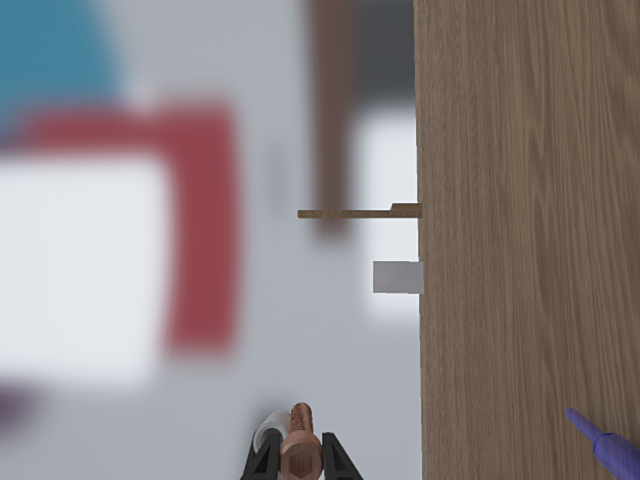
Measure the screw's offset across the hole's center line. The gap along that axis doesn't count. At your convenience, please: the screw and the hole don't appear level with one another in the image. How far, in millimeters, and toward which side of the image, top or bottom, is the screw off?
Toward the top, 15.1 mm

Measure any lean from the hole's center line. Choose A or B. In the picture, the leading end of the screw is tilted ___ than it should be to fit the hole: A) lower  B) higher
B

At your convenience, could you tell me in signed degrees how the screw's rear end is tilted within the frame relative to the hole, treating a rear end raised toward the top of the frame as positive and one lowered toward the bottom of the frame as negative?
-11°

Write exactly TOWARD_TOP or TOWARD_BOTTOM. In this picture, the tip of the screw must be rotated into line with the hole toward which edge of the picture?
TOWARD_BOTTOM

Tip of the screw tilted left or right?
Left

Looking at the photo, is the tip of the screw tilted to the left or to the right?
To the left.

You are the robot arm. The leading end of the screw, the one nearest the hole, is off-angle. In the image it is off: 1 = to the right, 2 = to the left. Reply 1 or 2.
2

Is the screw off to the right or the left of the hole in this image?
The right
